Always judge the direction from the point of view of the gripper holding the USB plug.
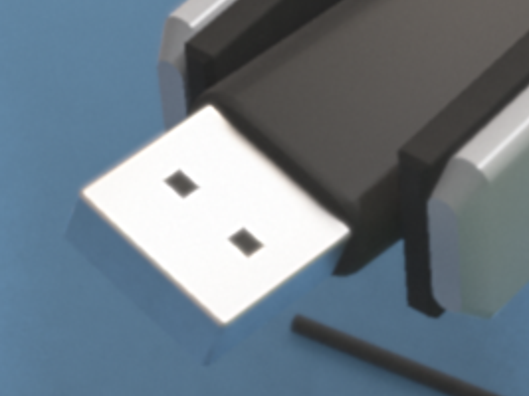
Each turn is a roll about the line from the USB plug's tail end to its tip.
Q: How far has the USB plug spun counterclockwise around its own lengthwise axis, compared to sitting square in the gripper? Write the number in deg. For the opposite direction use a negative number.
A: 19
